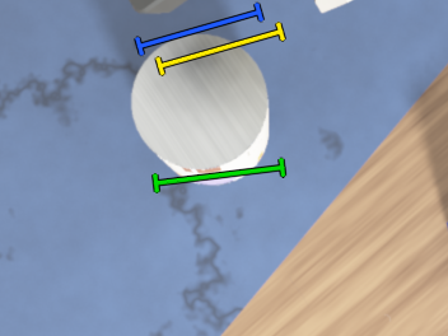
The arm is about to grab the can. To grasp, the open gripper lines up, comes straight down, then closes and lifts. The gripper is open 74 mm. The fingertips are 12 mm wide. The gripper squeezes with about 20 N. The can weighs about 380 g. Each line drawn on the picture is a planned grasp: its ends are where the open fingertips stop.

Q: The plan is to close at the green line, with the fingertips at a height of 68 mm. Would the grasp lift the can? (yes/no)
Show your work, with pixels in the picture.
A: Open fingertips: (156, 183) and (282, 167)
Way in: clear.
The fingers overlap it by 42 mm from their tips.
They meet a corner or a slope.
That's too steep for friction to hold.
Answer: no
